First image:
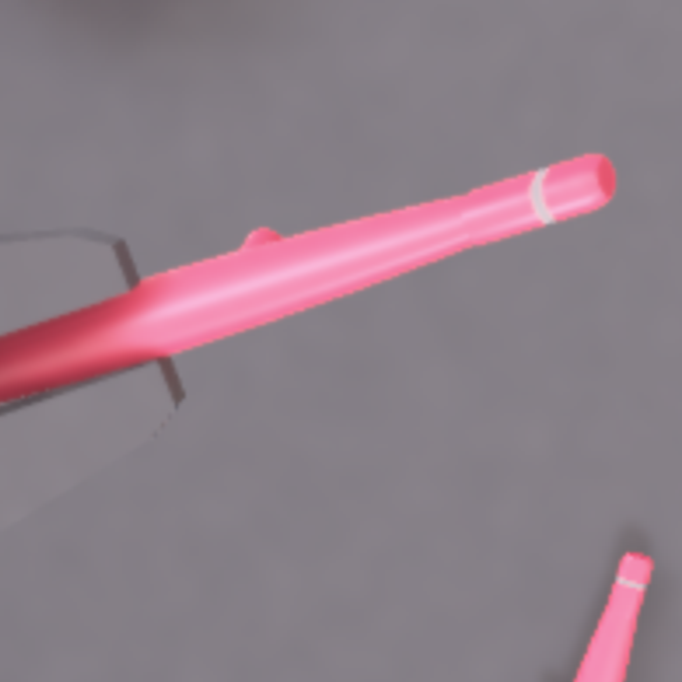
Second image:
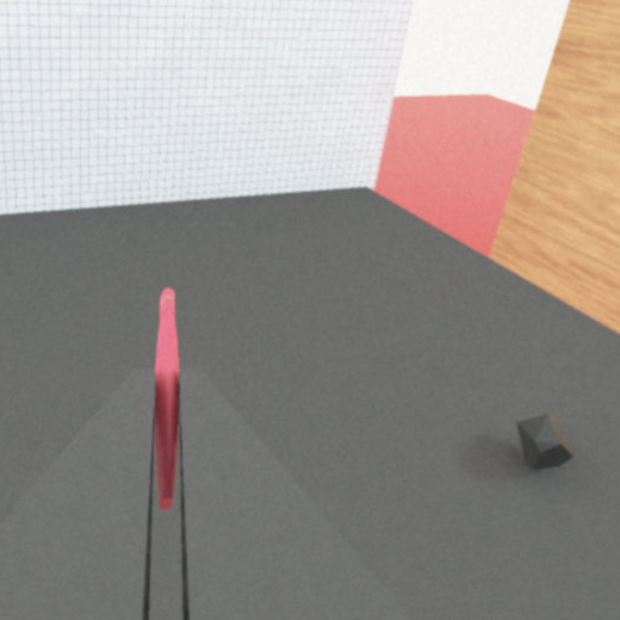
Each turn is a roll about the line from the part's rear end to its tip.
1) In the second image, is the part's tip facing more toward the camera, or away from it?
Away
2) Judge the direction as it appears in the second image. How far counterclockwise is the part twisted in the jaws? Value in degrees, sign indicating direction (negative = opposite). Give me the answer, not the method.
-17
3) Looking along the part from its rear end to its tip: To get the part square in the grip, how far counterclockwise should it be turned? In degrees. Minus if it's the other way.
17
